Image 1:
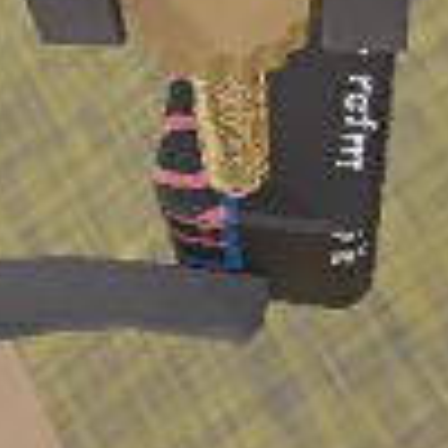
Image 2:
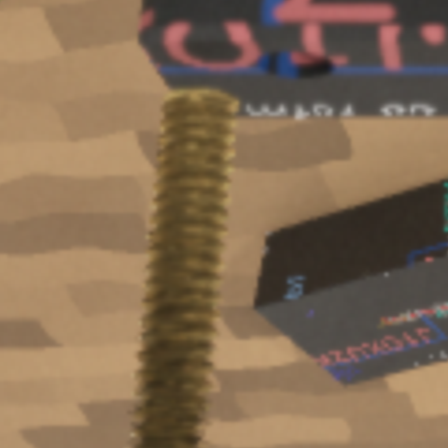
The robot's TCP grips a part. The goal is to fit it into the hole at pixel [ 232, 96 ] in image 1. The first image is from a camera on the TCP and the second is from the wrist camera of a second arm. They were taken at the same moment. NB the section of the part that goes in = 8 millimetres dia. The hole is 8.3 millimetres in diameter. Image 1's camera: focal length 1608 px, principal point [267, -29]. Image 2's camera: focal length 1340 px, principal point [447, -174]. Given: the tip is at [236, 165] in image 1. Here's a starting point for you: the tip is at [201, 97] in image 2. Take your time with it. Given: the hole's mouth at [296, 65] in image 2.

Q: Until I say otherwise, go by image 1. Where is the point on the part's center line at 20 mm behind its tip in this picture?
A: [230, 101]
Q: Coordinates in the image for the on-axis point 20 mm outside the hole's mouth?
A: [222, 28]
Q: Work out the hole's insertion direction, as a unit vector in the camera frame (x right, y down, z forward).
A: [0.04, 0.45, 0.89]
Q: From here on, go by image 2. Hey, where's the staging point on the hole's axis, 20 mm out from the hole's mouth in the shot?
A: [282, 266]
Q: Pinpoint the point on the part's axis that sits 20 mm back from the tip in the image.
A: [181, 301]
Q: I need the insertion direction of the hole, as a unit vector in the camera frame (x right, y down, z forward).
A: [0.01, -0.87, 0.49]
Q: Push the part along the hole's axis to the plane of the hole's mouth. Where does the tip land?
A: [203, 71]
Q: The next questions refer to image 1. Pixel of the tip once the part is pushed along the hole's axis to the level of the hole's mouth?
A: [237, 173]
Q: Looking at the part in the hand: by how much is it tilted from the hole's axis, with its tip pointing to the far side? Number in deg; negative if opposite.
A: 0
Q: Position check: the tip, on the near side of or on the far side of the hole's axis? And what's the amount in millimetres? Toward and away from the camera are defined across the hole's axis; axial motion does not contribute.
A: Near side, 10 mm
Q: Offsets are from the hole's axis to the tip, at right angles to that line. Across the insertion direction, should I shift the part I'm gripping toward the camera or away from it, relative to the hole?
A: I should shift it away from the camera.
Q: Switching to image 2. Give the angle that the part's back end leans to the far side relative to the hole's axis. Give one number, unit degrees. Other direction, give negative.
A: +1
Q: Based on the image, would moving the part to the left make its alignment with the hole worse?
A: Yes
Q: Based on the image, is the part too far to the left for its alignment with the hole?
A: Yes
